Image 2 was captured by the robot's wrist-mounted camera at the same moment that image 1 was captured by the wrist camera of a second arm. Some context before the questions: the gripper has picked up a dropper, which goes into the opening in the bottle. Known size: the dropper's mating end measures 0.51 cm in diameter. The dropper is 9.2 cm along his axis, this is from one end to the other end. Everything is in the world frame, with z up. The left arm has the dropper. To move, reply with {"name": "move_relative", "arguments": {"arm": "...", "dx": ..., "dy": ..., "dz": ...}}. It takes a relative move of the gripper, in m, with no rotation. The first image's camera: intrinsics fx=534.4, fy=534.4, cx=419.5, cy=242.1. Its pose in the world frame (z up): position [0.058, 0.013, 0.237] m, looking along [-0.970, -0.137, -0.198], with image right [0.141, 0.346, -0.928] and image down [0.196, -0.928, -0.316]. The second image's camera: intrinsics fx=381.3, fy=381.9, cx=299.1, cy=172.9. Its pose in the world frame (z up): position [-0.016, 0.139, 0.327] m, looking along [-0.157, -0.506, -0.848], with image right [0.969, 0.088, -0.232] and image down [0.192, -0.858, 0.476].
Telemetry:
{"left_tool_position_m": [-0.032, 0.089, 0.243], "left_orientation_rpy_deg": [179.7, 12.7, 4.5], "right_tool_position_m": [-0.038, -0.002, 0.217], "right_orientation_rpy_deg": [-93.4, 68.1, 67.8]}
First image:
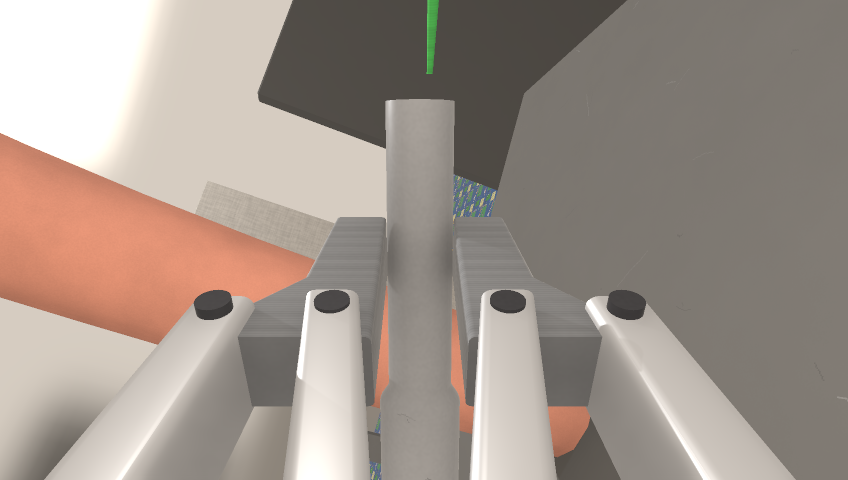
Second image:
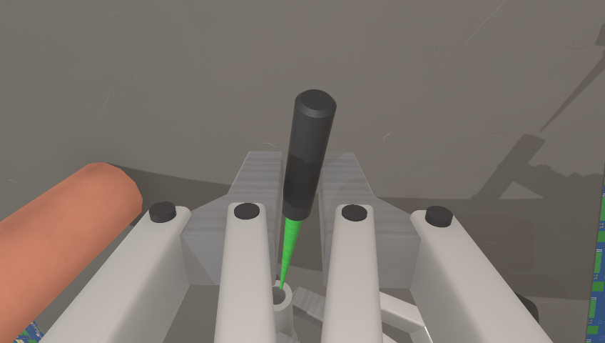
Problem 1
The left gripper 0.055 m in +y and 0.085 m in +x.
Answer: {"name": "move_relative", "arguments": {"arm": "left", "dx": 0.085, "dy": 0.055, "dz": 0.000}}

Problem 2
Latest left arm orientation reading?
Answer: [179.7, 12.7, 4.5]
